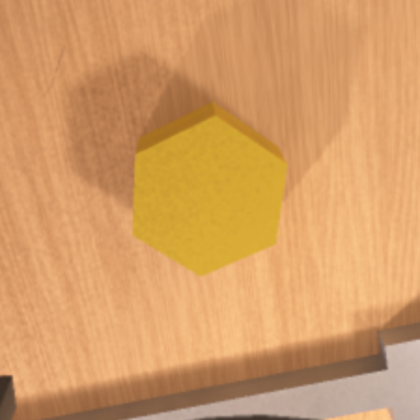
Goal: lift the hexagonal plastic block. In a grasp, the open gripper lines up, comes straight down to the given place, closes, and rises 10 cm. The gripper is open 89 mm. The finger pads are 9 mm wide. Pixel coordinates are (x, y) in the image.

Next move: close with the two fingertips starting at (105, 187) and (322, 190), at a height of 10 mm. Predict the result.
It's held firmly, and lifts cleanly.
